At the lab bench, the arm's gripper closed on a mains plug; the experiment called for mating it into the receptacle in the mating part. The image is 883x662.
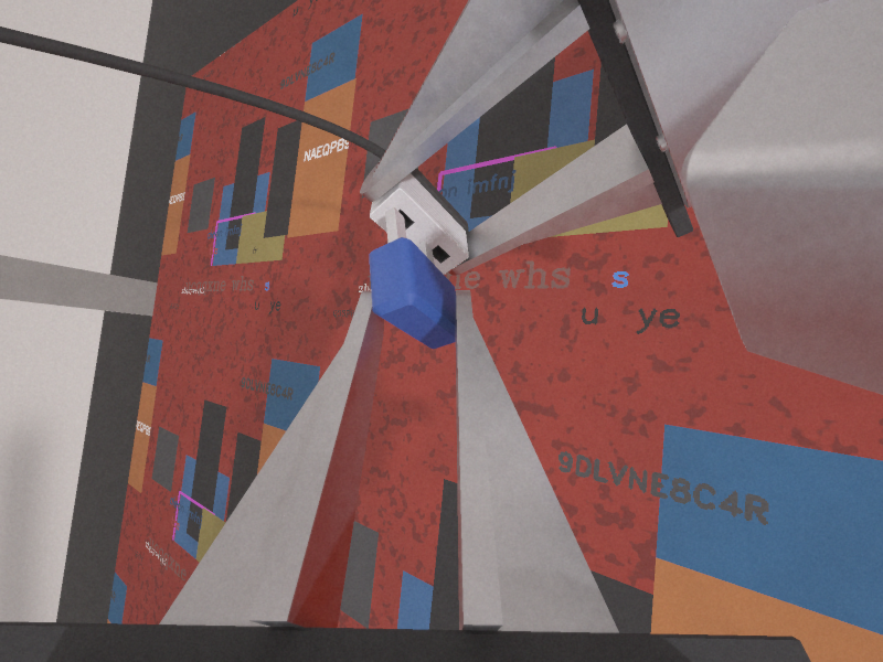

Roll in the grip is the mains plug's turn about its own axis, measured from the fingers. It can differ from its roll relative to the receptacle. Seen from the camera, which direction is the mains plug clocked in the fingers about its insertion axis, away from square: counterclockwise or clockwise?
counterclockwise
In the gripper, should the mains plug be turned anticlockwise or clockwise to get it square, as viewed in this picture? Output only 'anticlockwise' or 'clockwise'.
clockwise
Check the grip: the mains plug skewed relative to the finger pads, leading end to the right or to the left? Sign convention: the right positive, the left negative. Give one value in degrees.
-9
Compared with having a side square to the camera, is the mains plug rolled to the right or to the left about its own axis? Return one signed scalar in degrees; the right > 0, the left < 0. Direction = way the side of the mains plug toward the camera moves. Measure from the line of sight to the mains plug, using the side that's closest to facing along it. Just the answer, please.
-26
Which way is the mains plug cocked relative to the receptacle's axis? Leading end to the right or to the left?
left
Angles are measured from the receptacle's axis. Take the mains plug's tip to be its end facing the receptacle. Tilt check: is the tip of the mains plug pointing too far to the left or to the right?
left
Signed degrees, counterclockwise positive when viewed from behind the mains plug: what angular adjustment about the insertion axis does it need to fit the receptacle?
+13
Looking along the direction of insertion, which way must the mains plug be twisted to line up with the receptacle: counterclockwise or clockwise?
counterclockwise
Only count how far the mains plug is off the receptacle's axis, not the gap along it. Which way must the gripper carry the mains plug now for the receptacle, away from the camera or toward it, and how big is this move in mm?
Away from the camera, 6 mm.
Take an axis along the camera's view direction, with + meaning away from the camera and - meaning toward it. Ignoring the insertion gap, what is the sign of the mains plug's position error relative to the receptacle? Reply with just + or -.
-
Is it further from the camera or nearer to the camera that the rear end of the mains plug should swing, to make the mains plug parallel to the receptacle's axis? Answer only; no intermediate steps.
nearer
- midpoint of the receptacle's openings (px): (421, 238)
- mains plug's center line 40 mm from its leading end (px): (422, 321)
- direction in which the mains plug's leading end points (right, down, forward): [-0.14, -0.89, 0.43]
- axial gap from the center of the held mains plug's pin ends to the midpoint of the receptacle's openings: 5 mm
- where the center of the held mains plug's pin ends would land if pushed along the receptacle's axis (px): (410, 224)
